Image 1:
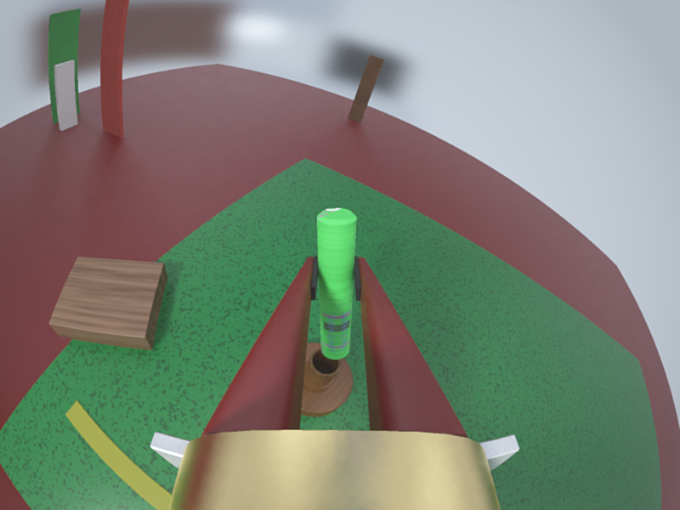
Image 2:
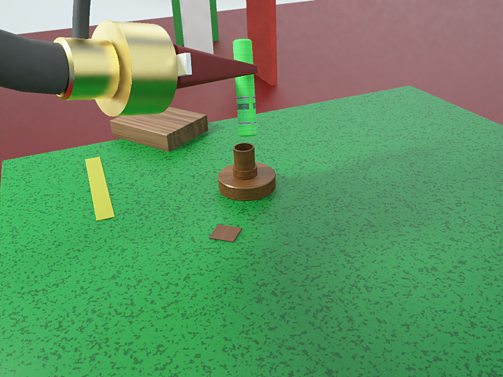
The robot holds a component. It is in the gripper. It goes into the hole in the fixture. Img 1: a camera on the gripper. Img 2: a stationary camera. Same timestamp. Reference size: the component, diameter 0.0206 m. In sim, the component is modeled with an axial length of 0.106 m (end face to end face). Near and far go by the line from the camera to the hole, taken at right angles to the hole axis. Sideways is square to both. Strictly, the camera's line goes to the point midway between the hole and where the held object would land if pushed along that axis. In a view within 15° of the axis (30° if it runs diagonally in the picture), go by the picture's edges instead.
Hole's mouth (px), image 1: (325, 361)
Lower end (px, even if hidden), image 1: (335, 350)
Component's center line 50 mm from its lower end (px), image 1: (335, 298)
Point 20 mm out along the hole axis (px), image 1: (332, 350)
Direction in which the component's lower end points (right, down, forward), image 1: [-0.02, 0.85, 0.53]
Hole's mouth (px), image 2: (243, 147)
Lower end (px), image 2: (248, 136)
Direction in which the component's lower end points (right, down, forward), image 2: [0.06, 0.99, 0.15]
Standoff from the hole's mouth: 12.9 mm
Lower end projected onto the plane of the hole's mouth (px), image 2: (248, 146)
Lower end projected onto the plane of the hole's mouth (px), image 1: (330, 357)
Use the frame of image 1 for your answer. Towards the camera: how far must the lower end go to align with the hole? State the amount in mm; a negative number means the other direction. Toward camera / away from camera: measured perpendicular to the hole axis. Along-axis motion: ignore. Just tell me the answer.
+5.4
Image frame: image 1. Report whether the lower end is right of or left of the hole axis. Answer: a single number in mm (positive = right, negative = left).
+1.6
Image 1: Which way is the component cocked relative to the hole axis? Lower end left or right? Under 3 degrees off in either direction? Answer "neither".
Right
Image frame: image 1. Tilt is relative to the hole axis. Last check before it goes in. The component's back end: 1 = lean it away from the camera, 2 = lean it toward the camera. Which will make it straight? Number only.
2
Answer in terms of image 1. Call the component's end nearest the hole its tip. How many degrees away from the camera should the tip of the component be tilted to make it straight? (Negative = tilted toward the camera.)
5°
